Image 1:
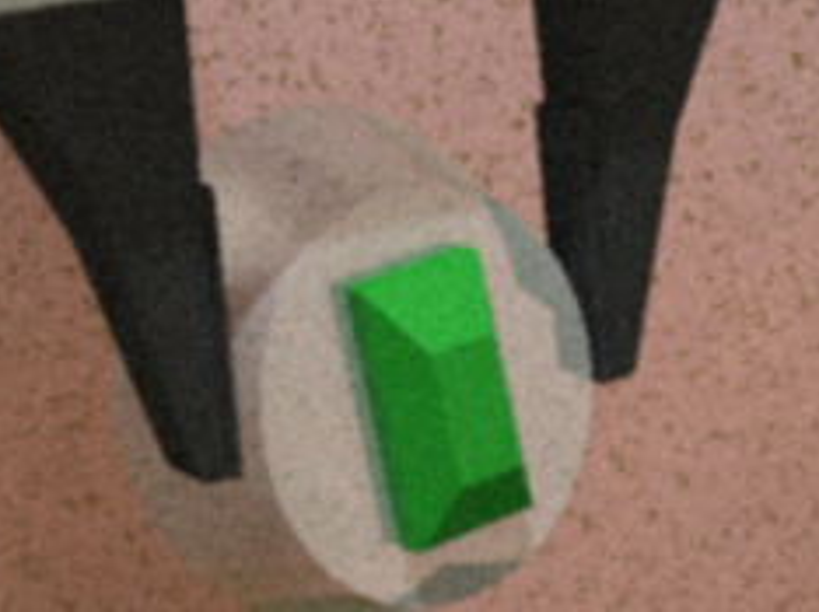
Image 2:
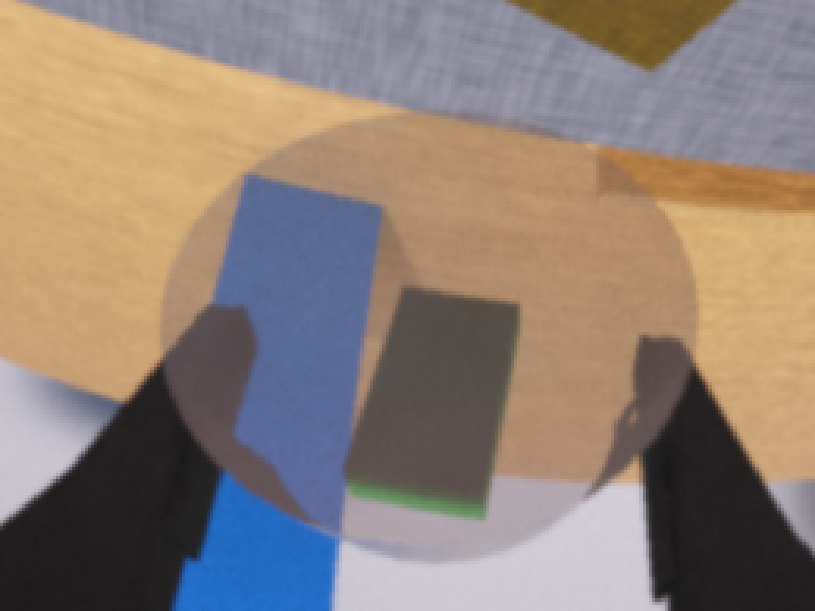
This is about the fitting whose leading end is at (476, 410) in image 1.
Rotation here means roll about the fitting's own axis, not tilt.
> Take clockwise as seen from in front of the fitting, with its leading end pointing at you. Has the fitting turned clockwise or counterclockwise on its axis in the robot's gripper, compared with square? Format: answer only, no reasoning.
counterclockwise
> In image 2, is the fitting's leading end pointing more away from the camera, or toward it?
away
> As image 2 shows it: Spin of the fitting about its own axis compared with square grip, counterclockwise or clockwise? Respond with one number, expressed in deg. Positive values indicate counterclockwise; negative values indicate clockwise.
-7
